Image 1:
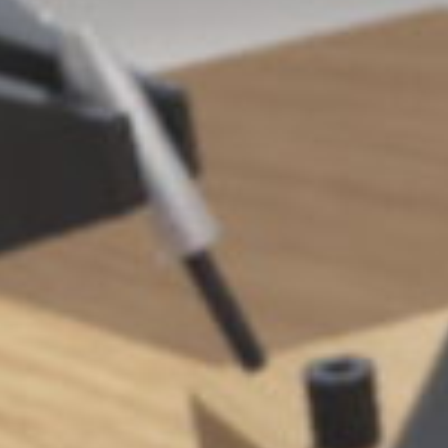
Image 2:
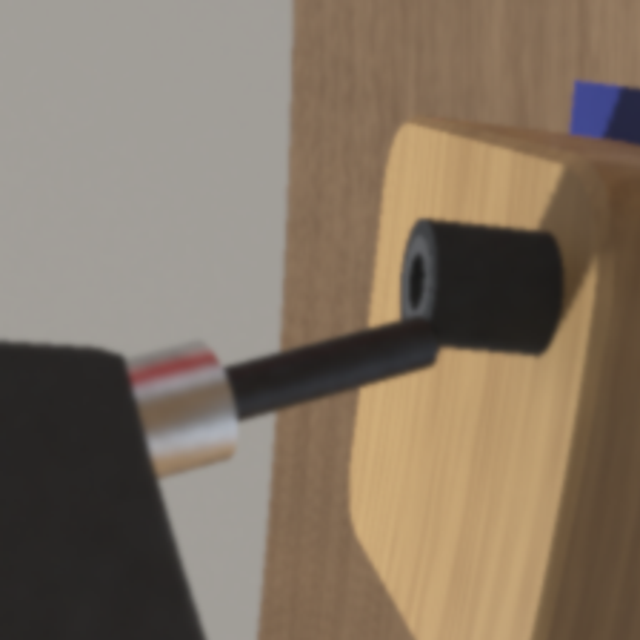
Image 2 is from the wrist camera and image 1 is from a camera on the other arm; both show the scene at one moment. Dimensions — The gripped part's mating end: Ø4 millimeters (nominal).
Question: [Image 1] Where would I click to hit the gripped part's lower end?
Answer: (258, 370)
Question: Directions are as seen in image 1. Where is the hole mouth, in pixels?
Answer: (338, 368)
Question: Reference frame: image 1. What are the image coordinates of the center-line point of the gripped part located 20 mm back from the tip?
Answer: (182, 234)
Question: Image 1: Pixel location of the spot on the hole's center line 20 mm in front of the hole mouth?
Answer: (320, 223)
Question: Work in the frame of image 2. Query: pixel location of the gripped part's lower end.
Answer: (430, 339)
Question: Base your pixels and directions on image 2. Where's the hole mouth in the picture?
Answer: (417, 281)
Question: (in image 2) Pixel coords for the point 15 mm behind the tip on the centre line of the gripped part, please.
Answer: (249, 389)
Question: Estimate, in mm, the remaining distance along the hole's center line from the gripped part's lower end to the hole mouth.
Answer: 2 mm
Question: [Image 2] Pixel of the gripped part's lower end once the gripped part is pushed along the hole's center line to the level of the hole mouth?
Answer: (451, 341)
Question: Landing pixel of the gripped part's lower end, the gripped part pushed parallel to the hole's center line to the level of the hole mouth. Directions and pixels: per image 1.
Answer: (260, 382)
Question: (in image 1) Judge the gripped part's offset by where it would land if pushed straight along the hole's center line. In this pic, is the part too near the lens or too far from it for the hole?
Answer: Too near
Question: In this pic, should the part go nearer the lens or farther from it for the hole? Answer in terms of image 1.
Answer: Farther
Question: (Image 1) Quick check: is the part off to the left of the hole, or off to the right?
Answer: It's off to the left.
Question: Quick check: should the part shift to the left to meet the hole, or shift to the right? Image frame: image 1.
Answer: It should shift to the right.
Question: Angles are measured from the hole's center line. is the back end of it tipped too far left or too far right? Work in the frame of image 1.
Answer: left
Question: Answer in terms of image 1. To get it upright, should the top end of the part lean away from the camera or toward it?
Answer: toward
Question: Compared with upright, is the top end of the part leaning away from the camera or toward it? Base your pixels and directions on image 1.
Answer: away
